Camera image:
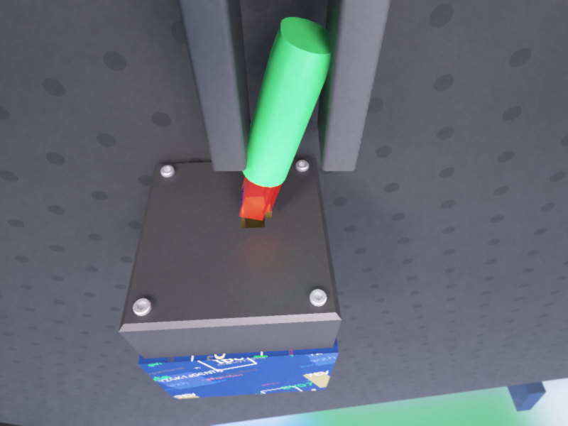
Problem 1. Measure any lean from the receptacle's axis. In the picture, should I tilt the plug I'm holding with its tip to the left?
No

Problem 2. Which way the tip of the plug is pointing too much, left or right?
It points too much to the left.

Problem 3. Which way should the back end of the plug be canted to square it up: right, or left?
It should be canted left.

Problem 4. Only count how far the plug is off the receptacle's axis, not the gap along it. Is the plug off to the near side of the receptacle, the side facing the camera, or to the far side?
near

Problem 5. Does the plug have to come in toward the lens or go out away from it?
out

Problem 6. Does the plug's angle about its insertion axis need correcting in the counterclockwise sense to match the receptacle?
Yes.

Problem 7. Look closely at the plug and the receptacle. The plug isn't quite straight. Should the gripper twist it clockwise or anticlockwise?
anticlockwise
